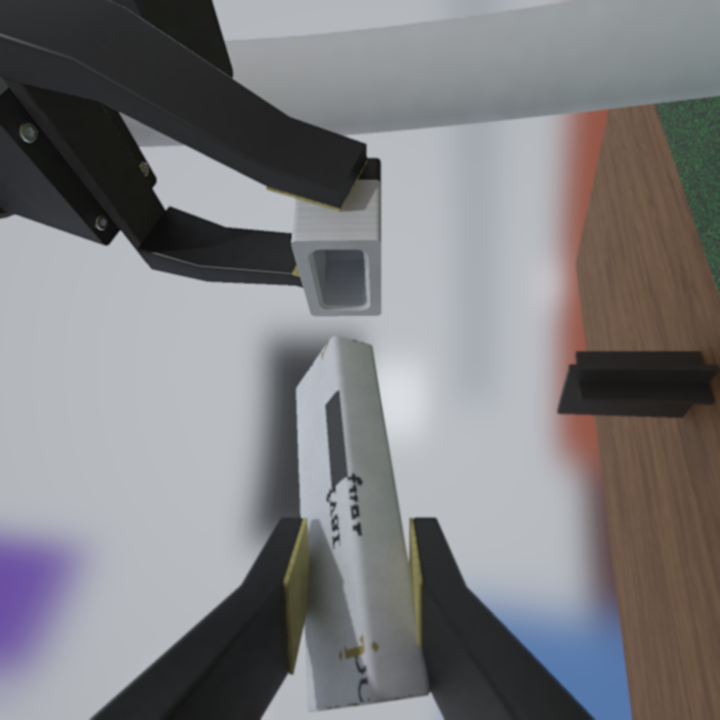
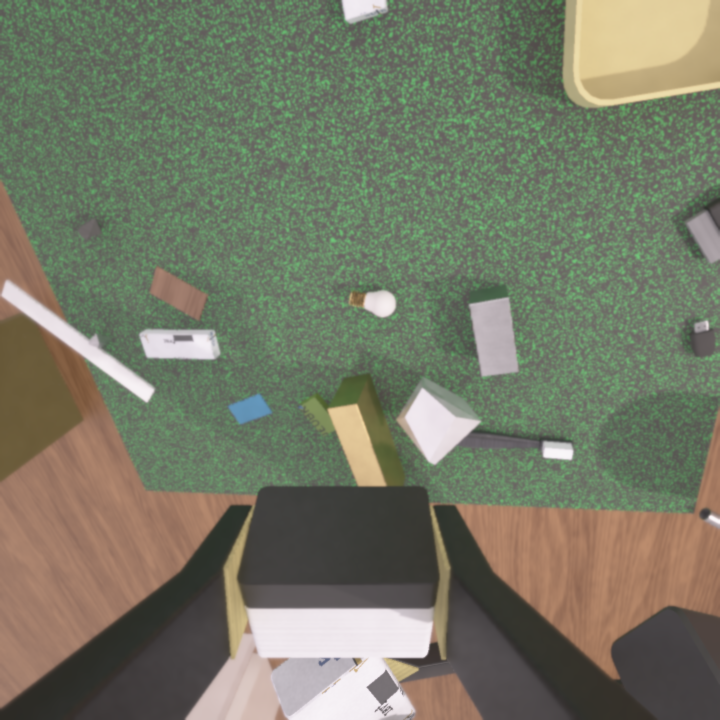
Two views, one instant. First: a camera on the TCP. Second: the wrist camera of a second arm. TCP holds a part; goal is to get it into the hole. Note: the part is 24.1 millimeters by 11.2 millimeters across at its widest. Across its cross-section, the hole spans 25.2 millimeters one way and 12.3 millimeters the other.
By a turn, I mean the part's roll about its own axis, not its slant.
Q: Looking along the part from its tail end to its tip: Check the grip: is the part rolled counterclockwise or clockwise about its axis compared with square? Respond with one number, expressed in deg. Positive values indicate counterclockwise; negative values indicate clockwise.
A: -30.2
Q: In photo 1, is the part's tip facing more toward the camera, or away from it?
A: Away
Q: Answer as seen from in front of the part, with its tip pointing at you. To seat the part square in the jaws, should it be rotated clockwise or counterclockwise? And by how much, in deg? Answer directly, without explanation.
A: 30.2° clockwise
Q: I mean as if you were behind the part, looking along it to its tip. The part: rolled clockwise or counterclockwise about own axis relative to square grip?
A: Clockwise
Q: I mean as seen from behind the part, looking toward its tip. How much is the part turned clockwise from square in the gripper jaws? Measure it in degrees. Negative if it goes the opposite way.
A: 30.2
